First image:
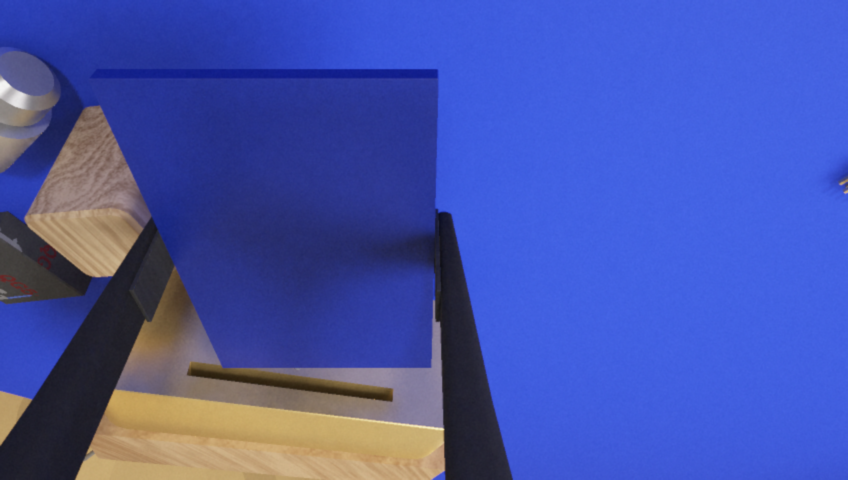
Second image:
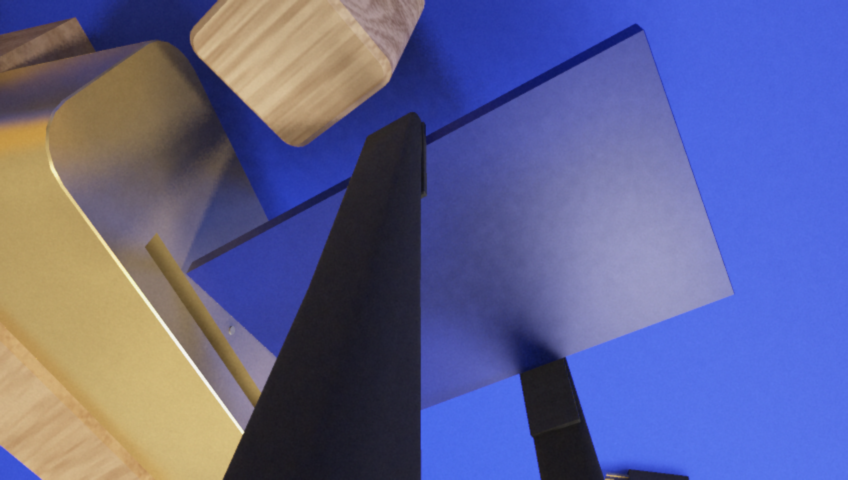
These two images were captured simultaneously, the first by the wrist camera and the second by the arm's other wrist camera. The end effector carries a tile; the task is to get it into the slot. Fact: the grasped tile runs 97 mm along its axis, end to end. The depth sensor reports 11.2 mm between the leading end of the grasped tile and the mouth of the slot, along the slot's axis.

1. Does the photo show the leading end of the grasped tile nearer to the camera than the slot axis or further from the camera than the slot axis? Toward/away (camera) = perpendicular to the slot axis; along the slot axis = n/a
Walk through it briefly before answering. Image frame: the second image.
The second image: tip at (283, 357), slot at (222, 346)
The first image: tip at (328, 362), slot at (295, 382)
Let g be the gap along the axis, d the offset away from the second image's camera, and s the offset downward in the second image
s ≈ 2.9 mm
In the second image it looks 14.0 mm out along the axis: 0.82 g + 0.58 d - 0.01 s = 14.0
In the first image it looks 7.6 mm across the axis (right is positive): 0.63 d + 0.77 s = 7.6
Solving: g = 11.1 mm, d = 8.5 mm
Final answer: Further

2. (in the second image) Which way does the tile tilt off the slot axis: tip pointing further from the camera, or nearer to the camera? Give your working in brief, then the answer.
If it were straight, the tile would be seen about 61° from end-on
It's seen about 55° from end-on
Its rear end leans 61 - 55 = 6° nearer to the camera, so its tip points further from the camera
Final answer: Further

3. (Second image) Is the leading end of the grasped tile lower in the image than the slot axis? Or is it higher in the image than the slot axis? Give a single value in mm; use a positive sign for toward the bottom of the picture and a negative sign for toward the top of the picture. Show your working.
Tip at (283, 357), slot at (222, 346)
Gap along the axis ≈ 11.2 mm
Pushed straight in, it lands at (242, 358)
Its miss has a component of 12.5 px toward the bottom of the picture
Scale that way ≈ 4.28 px/mm
Offset = 12.5 / 4.28 = 2.9 mm
Final answer: 2.9

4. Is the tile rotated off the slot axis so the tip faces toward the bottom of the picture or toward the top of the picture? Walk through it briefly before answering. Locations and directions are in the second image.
Tip at (283, 357)
50 mm back along its center line: (468, 275)
If it were straight, that would be at (491, 351)
The difference has a component of 74.9 px toward the top of the picture
At about 4.69 px/mm, that's 74.9 / 4.69 = 16.0 mm
Its rear end leans asin(16.0 / 50) = 19° that way, so its tip points toward the bottom of the picture
Final answer: Down

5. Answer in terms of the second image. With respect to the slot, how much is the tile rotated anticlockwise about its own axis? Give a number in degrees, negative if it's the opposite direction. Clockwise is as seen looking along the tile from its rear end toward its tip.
0

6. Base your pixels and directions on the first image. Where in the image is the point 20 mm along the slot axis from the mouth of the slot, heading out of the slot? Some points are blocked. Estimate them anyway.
(303, 358)

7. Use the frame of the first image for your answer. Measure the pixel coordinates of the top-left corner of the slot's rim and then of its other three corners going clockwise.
(190, 361), (393, 388), (392, 402), (186, 375)

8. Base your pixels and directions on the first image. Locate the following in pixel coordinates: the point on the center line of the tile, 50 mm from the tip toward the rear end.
(303, 251)

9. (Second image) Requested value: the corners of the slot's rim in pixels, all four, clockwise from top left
(156, 232), (278, 419), (272, 434), (144, 247)

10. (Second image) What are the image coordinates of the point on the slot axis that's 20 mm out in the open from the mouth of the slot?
(300, 344)

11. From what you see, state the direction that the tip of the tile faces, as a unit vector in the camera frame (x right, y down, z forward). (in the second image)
[-0.86, 0.41, 0.30]

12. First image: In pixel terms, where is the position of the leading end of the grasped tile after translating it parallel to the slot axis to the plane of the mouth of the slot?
(322, 375)

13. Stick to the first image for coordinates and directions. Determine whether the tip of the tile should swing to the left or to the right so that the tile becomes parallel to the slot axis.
Left

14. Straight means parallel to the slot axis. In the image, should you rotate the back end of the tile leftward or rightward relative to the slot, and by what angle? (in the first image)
Rightward, 19°
